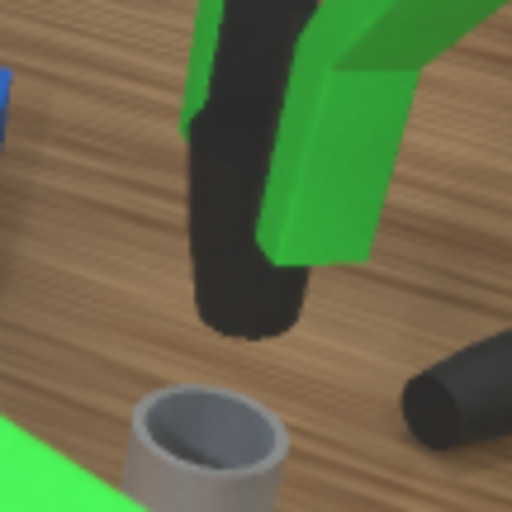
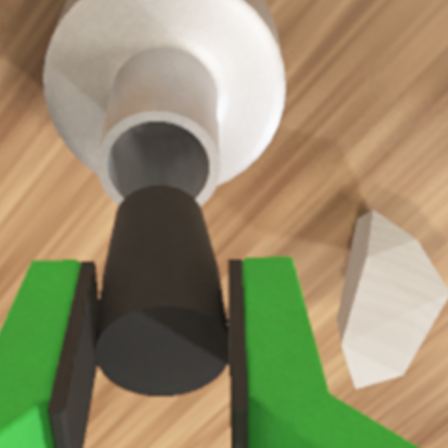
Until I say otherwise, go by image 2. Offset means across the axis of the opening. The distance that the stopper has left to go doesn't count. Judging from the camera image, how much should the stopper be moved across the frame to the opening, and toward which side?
1 mm toward the left
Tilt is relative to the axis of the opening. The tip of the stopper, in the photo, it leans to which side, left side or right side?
left
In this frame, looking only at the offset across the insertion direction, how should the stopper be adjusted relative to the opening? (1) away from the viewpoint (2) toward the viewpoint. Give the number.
1
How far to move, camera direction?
2 mm away from the camera.
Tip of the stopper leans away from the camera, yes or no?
No
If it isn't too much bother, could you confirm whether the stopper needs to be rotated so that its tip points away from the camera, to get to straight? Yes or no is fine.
Yes
